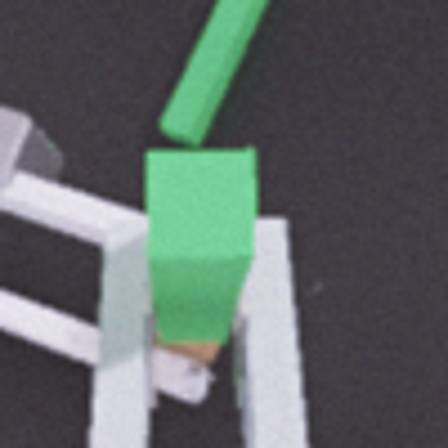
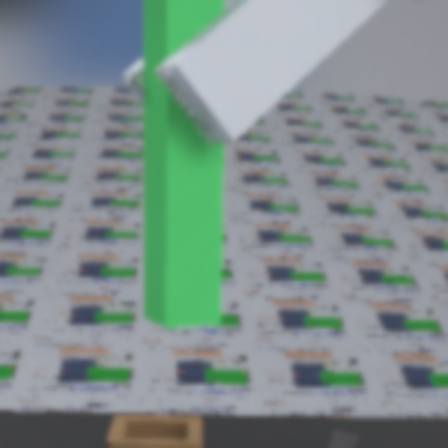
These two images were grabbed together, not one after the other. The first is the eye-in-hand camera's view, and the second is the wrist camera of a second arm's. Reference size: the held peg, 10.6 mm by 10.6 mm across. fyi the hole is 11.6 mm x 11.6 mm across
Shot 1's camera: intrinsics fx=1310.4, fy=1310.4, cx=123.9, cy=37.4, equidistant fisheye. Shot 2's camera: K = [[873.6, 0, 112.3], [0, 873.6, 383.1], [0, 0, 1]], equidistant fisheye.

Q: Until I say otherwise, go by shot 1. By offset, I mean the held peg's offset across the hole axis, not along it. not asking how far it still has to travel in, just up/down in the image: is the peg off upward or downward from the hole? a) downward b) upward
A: a
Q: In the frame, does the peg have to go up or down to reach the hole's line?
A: It has to go up in the frame.
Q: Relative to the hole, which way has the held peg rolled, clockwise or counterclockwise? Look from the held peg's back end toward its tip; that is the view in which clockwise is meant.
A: counterclockwise
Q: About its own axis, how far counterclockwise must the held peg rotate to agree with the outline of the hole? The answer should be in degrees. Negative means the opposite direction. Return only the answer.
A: -26
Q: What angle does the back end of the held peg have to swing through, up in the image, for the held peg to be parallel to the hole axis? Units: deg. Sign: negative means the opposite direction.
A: 0
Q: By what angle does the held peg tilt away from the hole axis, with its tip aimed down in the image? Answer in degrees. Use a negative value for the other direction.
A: 0
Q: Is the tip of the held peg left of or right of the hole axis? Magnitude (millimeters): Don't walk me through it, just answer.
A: left, 0.1 mm
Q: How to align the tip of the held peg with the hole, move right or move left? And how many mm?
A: right, 0.1 mm
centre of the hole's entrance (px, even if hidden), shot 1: (189, 298)
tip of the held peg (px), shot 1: (192, 310)
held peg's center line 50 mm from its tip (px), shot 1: (196, 262)
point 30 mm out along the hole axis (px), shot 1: (194, 274)
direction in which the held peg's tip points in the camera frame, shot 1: [0.04, 0.32, 0.95]
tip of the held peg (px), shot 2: (181, 321)
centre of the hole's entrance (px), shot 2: (156, 428)
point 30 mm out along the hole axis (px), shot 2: (158, 266)
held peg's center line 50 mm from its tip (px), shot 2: (182, 41)
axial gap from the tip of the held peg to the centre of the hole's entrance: 19.9 mm
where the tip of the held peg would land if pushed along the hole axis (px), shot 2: (179, 426)
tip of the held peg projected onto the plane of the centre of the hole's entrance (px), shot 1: (189, 323)
